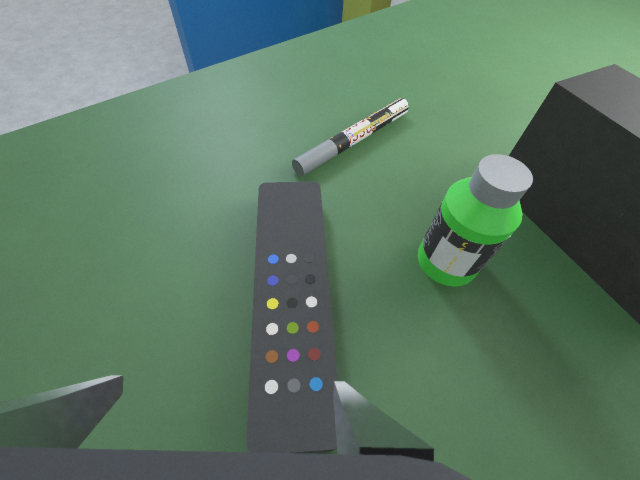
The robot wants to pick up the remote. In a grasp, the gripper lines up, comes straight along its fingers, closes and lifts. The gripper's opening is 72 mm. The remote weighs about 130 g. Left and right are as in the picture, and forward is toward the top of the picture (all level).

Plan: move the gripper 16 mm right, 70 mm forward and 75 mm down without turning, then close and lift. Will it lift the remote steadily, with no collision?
Yes.
